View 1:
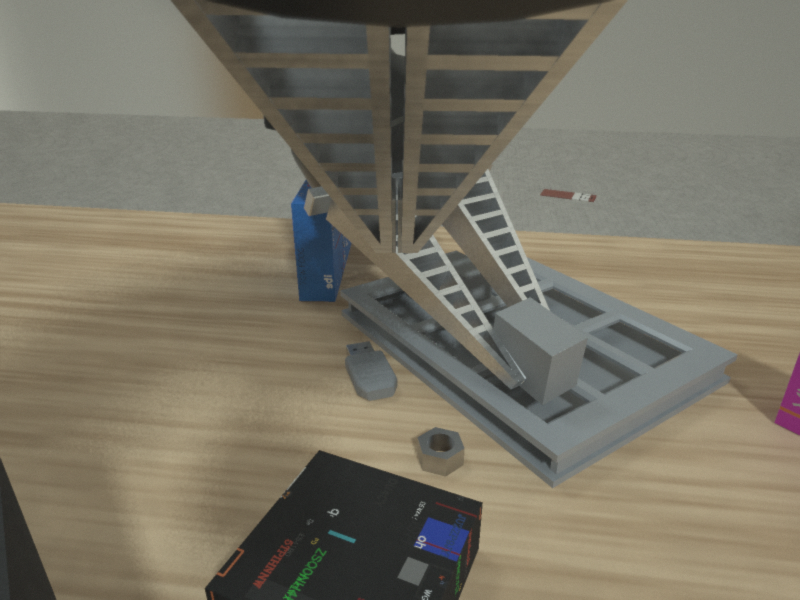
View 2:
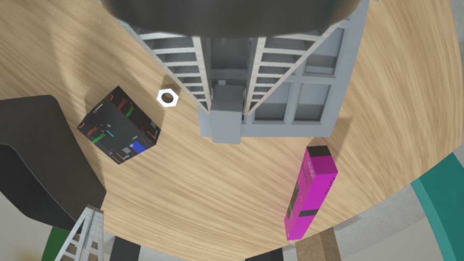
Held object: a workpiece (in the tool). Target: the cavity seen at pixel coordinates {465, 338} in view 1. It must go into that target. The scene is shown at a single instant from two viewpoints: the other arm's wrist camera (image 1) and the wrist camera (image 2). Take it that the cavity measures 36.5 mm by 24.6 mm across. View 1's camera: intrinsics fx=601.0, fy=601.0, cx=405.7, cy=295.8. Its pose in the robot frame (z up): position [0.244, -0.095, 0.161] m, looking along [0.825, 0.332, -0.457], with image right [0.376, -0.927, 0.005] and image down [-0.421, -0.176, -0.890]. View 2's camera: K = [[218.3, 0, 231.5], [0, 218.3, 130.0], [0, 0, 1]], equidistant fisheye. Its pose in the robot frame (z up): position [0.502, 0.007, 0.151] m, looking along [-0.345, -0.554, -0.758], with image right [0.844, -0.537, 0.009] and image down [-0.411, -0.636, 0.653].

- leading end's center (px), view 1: (531, 373)
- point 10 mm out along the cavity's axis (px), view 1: (466, 320)
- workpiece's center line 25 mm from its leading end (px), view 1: (540, 326)
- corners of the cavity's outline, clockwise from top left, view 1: (421, 329), (461, 315), (512, 348), (470, 365)
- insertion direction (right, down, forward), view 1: [-0.01, 0.89, 0.46]
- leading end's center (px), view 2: (229, 102)
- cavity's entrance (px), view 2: (229, 45)
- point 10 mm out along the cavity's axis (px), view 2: (229, 50)
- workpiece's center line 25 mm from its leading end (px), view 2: (226, 127)
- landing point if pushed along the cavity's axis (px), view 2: (229, 99)
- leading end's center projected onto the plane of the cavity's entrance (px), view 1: (530, 381)
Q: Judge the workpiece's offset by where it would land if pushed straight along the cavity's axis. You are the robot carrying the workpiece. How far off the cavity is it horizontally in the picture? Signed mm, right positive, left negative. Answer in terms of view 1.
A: +29.9 mm
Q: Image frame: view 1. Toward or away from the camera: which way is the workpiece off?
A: Toward the camera
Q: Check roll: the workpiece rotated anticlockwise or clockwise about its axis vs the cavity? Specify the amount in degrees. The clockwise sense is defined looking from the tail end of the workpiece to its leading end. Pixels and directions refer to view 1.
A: 0°
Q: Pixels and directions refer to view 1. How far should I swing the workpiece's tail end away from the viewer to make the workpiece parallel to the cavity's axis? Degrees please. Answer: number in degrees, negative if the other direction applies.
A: 9
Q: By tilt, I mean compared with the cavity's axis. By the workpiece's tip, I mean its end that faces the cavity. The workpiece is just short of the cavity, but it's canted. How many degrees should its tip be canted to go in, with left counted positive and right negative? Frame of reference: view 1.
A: -2°
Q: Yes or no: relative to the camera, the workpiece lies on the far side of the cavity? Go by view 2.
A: Yes
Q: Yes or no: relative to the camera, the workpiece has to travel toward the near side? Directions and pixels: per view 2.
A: Yes
